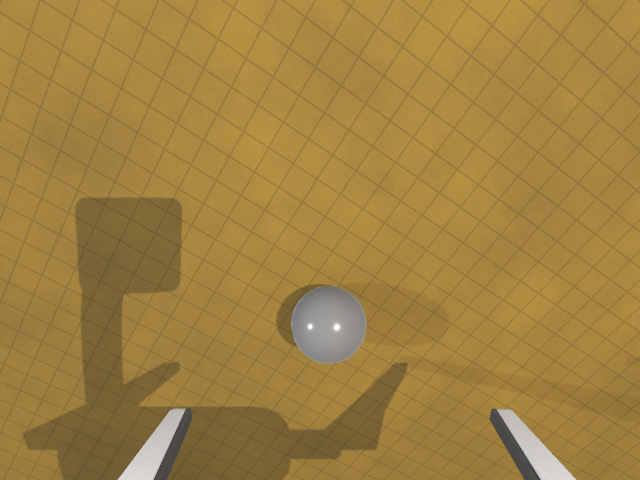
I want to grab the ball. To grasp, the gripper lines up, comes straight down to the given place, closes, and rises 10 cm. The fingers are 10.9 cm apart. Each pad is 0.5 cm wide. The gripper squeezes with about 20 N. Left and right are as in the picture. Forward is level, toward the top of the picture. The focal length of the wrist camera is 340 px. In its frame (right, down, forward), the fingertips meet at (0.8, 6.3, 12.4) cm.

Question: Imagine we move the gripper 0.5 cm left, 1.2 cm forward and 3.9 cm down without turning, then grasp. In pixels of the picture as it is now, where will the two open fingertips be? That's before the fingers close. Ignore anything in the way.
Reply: (207, 324) and (444, 326)

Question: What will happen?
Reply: It's held firmly, and lifts cleanly.

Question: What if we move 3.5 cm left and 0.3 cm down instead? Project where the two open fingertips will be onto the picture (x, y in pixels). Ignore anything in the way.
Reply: (99, 407) and (392, 407)

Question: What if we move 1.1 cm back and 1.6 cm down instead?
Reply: (208, 403) and (467, 404)

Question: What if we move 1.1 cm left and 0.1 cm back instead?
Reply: (161, 415) and (459, 415)

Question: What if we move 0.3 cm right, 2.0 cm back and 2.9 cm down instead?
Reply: (224, 396) and (458, 396)

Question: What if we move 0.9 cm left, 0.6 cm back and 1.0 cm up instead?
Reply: (157, 450) and (473, 450)

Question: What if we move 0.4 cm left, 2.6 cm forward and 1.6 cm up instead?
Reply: (147, 388) and (514, 389)

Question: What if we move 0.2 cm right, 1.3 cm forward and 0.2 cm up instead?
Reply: (190, 387) and (503, 388)
